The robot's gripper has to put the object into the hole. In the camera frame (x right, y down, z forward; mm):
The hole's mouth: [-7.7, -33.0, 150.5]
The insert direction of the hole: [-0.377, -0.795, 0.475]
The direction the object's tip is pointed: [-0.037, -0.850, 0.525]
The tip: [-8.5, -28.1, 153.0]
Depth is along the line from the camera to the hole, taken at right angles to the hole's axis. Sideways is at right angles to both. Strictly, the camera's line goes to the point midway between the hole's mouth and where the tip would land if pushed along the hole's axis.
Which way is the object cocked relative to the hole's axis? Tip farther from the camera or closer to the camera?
Farther
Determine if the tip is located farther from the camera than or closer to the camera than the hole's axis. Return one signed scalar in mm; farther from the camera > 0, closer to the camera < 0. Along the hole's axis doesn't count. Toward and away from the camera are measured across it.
4.0
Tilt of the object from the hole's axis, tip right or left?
Right
